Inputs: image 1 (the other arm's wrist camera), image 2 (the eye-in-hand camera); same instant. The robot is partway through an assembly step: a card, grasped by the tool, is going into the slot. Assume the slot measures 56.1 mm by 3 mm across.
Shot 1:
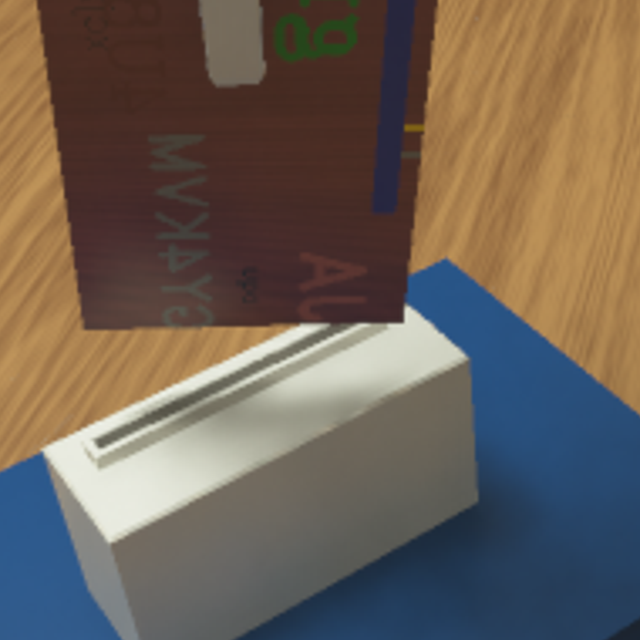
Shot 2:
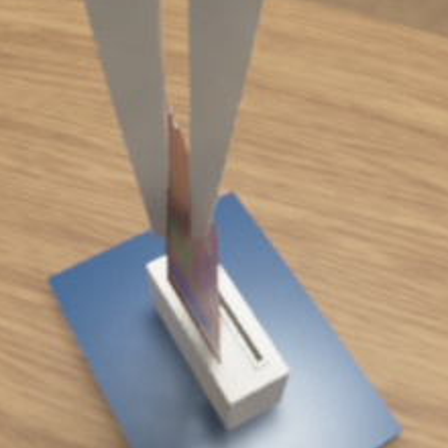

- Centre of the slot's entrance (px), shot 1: (239, 374)
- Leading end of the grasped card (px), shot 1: (245, 325)
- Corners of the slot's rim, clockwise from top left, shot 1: (92, 438), (366, 306), (375, 314), (99, 448)
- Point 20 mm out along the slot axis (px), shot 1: (221, 286)
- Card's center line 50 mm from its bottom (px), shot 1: (241, 95)
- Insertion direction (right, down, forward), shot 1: [0.07, 0.75, 0.66]
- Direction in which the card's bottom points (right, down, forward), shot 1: [-0.07, 0.65, 0.76]
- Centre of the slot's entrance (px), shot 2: (225, 305)
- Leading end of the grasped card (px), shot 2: (218, 296)
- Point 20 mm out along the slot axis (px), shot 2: (225, 281)
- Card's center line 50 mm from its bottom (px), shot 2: (194, 241)
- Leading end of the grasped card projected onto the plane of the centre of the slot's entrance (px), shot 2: (218, 312)
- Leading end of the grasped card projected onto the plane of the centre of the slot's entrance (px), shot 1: (256, 382)
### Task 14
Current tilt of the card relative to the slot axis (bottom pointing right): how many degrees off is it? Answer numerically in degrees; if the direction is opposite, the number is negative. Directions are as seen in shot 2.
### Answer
9
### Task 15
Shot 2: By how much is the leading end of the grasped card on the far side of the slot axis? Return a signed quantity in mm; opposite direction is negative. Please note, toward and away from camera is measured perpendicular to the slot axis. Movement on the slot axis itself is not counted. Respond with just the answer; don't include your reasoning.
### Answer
-3
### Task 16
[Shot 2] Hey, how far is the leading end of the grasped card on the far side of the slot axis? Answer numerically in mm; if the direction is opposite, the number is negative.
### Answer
-3
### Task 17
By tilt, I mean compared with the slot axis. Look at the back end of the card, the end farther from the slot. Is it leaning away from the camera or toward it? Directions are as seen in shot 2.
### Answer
Toward it
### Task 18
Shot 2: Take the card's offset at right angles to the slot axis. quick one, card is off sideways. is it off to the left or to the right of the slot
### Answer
to the left
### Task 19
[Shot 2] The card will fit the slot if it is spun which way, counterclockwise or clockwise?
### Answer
counterclockwise
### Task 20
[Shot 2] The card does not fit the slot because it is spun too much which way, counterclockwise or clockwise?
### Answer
clockwise
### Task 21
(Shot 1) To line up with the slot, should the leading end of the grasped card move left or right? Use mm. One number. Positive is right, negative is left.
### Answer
-3
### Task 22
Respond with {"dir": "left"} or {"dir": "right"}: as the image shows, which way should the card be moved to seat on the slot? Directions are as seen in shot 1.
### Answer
{"dir": "left"}
